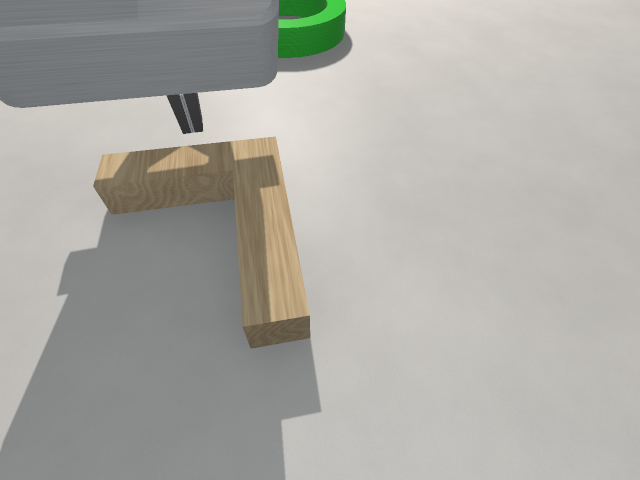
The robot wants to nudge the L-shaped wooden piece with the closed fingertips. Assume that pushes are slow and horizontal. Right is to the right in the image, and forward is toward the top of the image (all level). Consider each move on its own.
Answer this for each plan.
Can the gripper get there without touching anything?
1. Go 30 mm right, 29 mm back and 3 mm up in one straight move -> No
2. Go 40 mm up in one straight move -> Yes
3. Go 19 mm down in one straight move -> No
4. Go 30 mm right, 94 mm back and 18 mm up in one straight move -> No
